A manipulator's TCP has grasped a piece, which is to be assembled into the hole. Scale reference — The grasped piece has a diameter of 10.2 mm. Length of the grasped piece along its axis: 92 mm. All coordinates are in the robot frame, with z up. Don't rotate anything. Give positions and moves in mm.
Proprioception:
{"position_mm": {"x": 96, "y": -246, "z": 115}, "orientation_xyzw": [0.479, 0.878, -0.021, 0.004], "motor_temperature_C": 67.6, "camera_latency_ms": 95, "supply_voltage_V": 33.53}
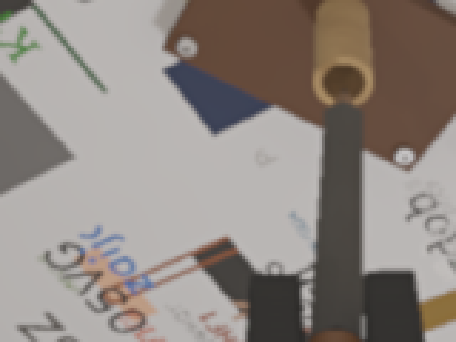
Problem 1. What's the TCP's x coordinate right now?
96 mm
